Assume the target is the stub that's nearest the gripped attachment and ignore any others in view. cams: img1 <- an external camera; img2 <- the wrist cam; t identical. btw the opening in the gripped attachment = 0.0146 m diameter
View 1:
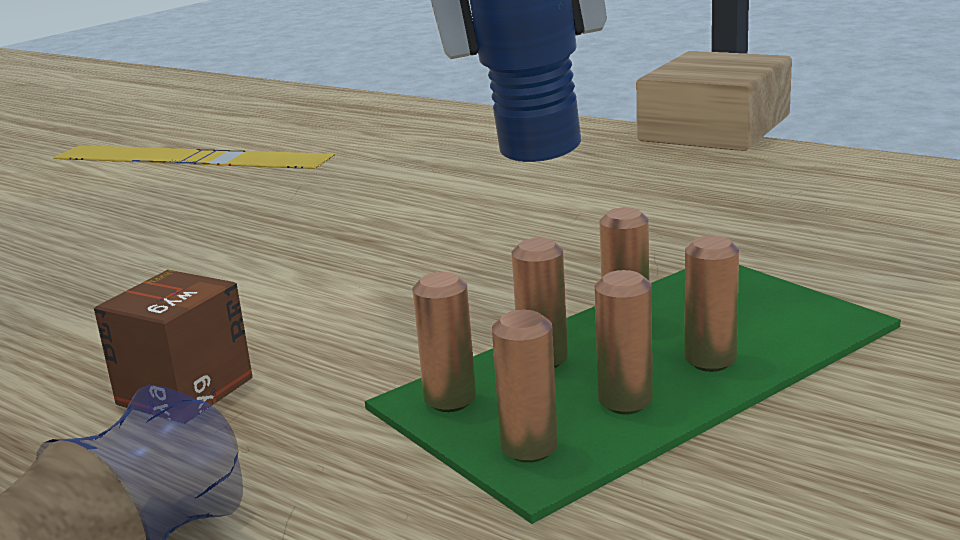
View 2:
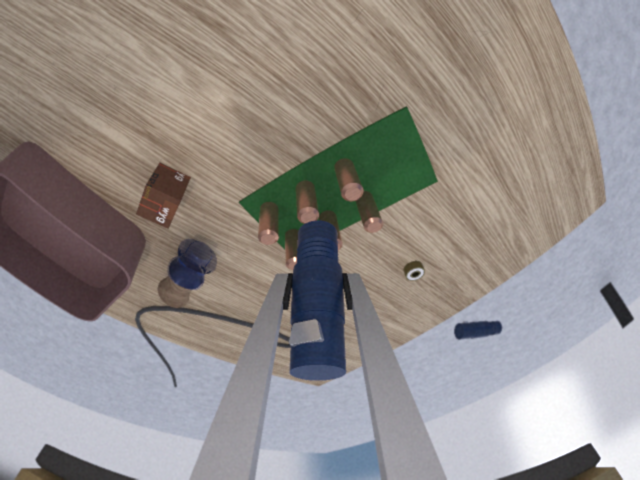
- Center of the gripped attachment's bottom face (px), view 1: (540, 144)
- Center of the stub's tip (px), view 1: (536, 244)
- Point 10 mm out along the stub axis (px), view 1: (534, 208)
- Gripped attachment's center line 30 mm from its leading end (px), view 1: (525, 32)
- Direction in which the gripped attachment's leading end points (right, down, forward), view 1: [0.15, 0.86, 0.49]
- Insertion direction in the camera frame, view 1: [0.07, 0.92, 0.39]
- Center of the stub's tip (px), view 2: (308, 217)
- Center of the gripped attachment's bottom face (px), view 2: (317, 233)
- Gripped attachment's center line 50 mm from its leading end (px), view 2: (317, 316)
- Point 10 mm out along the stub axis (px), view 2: (309, 228)
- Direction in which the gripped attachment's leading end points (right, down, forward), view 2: [-0.01, -0.75, 0.66]
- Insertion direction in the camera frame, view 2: [-0.11, -0.68, 0.73]
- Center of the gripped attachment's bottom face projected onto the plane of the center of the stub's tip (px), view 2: (313, 207)
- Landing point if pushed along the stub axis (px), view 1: (544, 232)
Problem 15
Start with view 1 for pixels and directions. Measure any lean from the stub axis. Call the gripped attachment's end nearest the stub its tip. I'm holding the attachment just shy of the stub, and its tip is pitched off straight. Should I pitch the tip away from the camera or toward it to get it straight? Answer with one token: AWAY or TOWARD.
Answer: TOWARD
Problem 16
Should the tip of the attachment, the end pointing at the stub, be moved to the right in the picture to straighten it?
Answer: No
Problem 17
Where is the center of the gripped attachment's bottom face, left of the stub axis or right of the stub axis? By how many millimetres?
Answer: Right, 2.3 mm
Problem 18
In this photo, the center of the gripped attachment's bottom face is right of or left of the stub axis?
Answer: Right
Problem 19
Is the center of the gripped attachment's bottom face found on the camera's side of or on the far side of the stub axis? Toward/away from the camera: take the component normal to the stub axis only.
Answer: Far side
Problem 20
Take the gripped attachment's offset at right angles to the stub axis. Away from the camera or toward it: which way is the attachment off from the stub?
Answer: away
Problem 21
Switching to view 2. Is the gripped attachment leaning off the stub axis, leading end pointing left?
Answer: No
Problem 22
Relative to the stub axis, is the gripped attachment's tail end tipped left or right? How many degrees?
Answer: Left, 6 deg
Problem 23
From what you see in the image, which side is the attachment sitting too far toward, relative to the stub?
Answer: The right
